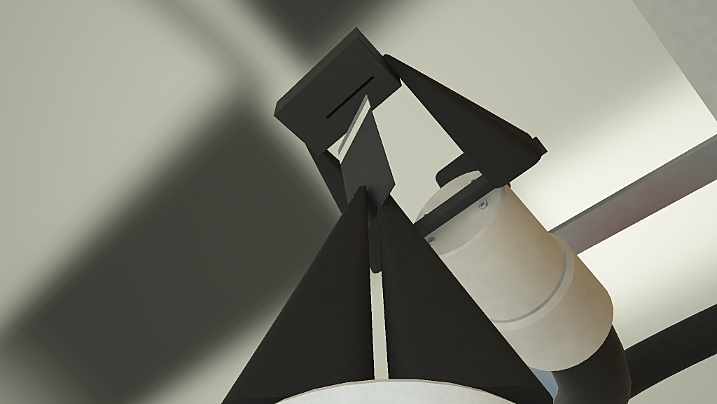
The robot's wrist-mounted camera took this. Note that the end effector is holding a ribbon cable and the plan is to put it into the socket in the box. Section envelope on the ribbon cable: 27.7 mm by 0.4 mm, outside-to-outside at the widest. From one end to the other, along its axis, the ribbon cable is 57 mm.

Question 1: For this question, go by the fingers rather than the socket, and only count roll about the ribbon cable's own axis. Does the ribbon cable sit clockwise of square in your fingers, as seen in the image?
Yes
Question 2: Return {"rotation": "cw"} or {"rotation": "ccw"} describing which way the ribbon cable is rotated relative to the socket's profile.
{"rotation": "ccw"}
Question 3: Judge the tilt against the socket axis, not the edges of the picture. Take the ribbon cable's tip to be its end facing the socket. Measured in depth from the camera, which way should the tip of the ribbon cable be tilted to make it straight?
Away from the camera
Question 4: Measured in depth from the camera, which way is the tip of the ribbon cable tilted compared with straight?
Toward the camera
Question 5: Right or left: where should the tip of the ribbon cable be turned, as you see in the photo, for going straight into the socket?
right
